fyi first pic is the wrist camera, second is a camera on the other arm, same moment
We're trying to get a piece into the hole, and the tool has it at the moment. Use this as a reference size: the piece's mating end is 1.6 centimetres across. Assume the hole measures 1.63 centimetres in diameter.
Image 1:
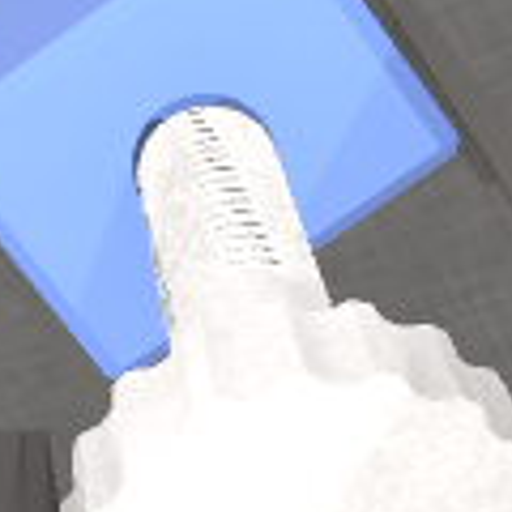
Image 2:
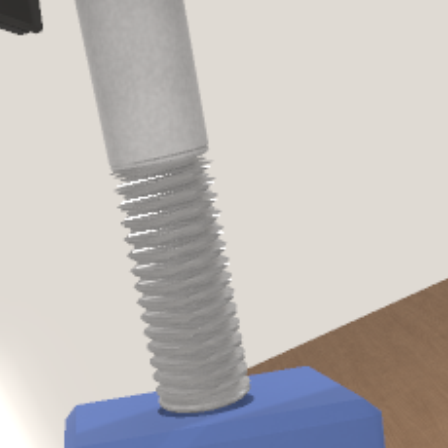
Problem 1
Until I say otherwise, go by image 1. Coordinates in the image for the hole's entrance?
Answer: (204, 164)
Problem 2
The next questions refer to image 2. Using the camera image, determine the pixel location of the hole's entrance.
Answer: (205, 404)
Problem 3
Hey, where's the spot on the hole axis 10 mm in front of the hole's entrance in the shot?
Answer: (197, 345)
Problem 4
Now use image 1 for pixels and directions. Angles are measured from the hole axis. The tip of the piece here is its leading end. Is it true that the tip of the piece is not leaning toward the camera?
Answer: No
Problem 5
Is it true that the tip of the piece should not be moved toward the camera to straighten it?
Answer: Yes
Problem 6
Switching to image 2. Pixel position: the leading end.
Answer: (204, 396)
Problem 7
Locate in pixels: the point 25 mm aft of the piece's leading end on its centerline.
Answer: (176, 249)
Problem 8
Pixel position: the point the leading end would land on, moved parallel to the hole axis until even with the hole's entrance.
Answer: (206, 404)
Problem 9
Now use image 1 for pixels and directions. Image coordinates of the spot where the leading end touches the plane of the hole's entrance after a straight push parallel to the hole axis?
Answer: (205, 164)
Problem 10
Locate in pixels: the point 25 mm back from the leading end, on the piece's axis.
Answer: (234, 271)
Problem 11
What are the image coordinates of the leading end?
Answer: (206, 168)
